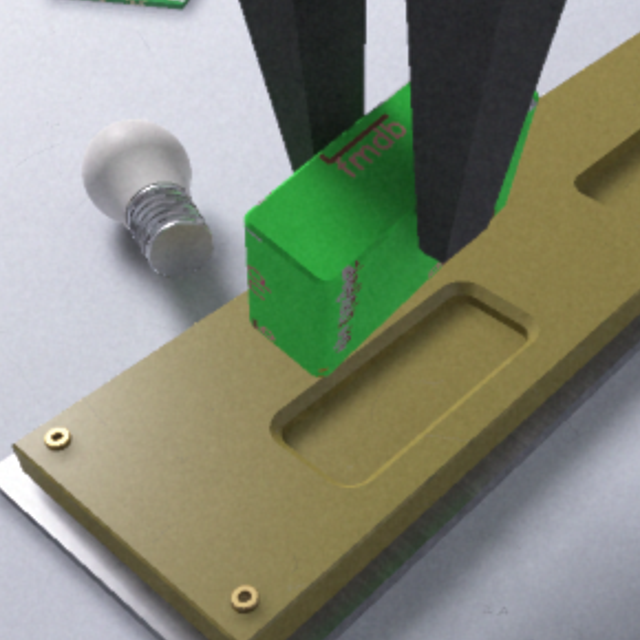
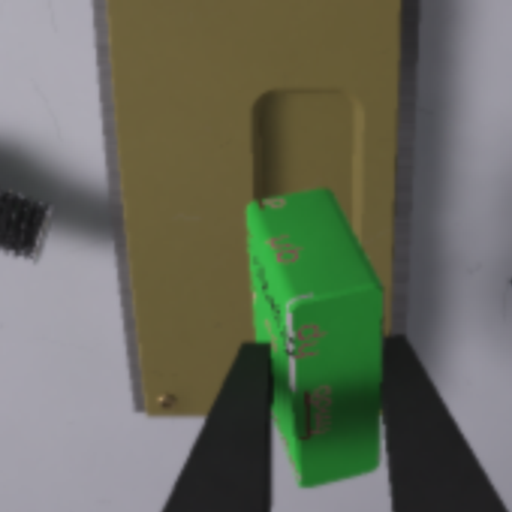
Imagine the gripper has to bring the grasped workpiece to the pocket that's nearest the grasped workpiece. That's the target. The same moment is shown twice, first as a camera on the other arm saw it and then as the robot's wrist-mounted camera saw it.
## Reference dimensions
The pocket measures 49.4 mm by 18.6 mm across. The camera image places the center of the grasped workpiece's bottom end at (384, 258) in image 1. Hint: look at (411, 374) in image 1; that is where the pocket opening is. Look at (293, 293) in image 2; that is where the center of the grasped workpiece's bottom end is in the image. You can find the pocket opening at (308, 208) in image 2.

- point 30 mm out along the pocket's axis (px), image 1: (410, 243)
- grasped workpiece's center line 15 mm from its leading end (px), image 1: (392, 203)
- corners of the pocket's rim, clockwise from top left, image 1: (271, 427), (461, 282), (537, 327), (350, 485)
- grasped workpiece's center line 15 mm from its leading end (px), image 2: (317, 347)
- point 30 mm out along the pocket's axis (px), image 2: (309, 287)
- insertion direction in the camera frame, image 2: [-0.05, -0.42, 0.91]
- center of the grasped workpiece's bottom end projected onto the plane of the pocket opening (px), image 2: (294, 222)
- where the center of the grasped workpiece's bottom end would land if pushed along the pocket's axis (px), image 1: (387, 376)

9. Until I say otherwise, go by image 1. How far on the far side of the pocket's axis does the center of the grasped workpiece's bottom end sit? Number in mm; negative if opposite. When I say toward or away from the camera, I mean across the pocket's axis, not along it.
-0.3

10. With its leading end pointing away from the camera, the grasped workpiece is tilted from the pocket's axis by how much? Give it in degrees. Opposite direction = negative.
17

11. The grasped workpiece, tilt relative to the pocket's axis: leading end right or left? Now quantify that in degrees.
6 deg left

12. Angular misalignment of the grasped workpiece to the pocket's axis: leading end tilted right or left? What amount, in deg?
6 deg left

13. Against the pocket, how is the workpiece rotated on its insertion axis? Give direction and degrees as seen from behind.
Anticlockwise 2°

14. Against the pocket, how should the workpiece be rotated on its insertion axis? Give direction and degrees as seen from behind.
Clockwise 2°
